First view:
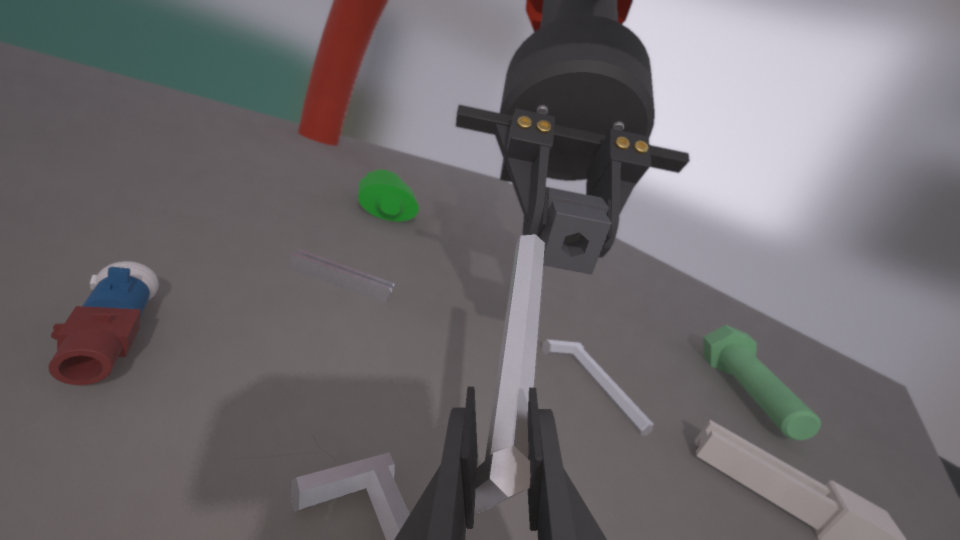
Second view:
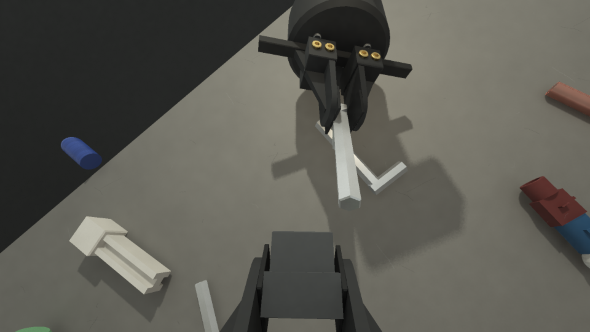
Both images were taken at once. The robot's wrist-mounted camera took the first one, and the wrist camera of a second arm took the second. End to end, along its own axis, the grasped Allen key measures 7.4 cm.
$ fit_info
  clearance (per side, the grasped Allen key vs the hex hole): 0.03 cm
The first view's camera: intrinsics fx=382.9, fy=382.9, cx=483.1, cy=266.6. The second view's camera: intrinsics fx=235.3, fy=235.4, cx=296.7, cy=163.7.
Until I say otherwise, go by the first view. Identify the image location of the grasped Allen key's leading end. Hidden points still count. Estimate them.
(530, 242)

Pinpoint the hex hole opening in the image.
(575, 245)

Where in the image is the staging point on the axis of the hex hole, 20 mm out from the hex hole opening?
(585, 272)

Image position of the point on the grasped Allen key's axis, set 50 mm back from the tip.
(514, 388)

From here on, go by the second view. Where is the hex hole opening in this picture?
(302, 237)

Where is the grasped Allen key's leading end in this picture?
(349, 204)

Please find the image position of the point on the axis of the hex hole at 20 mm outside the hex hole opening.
(302, 187)

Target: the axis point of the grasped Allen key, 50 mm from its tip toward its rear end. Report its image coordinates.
(341, 131)

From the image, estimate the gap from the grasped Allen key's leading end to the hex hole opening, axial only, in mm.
11.9 mm

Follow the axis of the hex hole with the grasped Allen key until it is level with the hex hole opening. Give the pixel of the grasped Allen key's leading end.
(352, 236)

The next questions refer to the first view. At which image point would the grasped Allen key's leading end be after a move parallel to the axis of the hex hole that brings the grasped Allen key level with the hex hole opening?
(528, 228)

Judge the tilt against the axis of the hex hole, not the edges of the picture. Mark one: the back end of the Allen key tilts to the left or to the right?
left

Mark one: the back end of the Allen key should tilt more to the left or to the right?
right

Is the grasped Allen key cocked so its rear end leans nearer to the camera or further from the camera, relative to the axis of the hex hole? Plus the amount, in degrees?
Further, 17°

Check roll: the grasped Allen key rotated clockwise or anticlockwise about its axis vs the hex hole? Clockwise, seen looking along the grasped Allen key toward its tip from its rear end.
Clockwise

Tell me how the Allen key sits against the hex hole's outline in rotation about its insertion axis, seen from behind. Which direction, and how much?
Clockwise, 5 degrees

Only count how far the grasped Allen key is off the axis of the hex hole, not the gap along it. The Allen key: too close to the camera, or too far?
Too close

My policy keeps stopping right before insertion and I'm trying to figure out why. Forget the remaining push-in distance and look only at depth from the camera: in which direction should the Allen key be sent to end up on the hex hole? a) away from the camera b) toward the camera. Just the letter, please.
a
